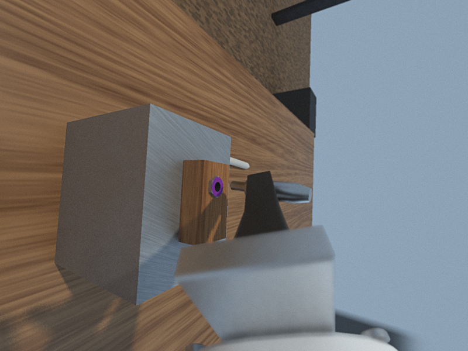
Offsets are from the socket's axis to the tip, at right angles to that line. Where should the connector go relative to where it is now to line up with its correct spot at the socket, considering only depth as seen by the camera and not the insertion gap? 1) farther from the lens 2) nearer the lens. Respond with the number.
2

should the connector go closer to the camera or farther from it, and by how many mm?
closer to the camera, 4 mm

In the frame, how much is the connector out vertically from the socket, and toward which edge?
1 mm, toward the top edge

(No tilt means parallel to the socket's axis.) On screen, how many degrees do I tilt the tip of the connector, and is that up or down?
4°, down
